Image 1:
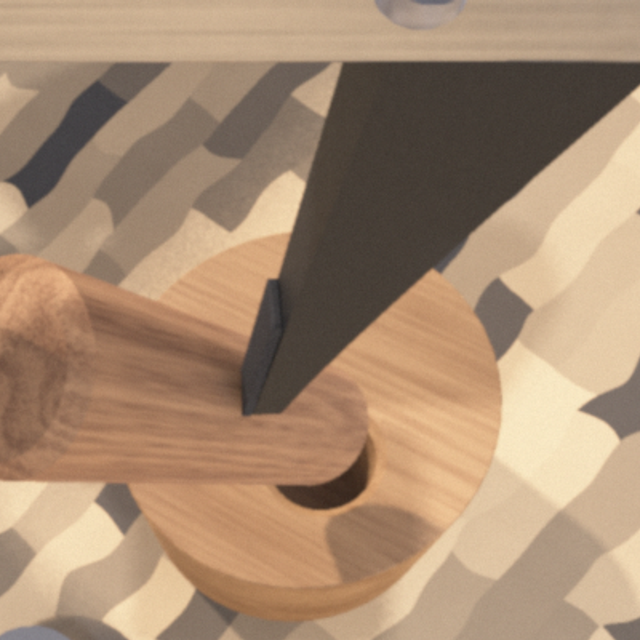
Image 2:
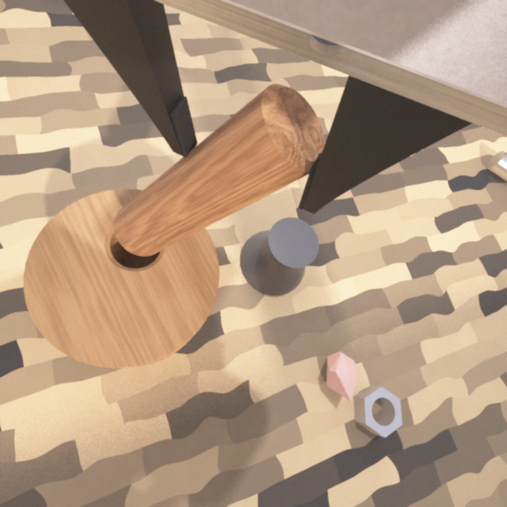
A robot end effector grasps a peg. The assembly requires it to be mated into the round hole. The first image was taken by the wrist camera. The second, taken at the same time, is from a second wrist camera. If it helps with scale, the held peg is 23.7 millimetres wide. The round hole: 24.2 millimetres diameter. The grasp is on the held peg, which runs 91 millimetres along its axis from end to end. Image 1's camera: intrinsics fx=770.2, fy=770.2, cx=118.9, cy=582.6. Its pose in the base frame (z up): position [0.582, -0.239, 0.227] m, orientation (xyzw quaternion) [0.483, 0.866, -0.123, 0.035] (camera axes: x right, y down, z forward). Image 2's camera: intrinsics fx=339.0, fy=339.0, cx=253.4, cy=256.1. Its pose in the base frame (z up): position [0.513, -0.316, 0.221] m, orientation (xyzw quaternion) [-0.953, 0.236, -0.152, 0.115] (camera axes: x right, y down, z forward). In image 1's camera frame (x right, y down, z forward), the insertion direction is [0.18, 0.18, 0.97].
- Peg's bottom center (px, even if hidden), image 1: (312,425)
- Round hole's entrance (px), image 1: (322,456)
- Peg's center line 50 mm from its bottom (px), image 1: (188,403)
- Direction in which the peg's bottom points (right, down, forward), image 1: [0.57, -0.10, 0.81]
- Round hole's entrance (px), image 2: (135,243)
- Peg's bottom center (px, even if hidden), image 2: (139,231)
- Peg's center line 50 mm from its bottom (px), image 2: (206,186)
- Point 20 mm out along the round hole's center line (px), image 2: (131,228)
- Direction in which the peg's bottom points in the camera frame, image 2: [-0.68, 0.24, 0.69]
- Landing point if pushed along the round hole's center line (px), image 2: (142,246)
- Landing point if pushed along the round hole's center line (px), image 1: (307,459)
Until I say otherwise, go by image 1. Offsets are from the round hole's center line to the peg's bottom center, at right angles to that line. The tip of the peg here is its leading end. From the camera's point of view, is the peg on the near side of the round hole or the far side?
The near side.
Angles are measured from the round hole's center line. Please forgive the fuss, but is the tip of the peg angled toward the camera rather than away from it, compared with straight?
No
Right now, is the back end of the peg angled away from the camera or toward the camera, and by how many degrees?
Toward the camera, 21 degrees
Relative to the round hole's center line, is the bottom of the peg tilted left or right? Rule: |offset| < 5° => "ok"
Right
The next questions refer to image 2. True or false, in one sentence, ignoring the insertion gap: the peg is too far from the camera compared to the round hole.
False, it is not too far from the camera.
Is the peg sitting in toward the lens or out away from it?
in
